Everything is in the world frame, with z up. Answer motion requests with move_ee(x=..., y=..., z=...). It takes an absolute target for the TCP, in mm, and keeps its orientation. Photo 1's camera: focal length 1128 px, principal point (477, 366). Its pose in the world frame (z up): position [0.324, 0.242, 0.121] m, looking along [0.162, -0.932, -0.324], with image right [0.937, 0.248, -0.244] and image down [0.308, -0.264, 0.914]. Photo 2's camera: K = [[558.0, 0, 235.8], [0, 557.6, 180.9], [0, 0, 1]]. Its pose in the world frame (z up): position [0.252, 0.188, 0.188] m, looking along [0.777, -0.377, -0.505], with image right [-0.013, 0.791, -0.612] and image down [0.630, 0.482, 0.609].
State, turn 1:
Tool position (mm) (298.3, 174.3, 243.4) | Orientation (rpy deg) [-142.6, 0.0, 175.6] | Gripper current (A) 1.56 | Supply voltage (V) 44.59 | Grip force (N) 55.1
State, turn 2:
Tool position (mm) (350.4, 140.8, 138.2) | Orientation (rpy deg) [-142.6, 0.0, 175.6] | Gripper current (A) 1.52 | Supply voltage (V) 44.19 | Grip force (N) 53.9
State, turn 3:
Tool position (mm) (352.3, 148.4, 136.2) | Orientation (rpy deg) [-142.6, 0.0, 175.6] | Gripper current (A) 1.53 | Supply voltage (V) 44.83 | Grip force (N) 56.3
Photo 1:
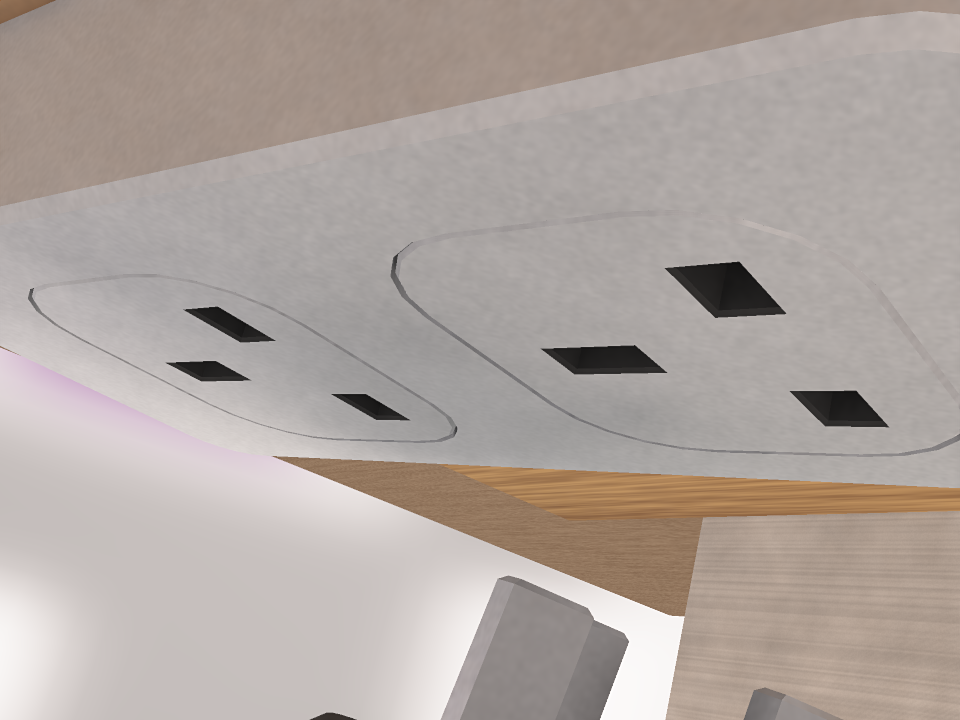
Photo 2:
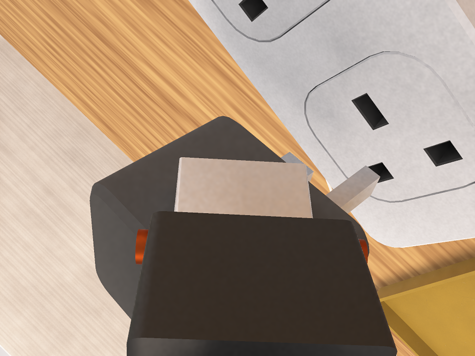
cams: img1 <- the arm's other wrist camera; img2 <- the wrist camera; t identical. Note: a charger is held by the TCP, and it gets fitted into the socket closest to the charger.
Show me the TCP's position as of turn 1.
(298.3, 174.3, 243.4)
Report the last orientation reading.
[-142.6, 0.0, 175.6]
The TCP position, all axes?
(352.3, 148.4, 136.2)
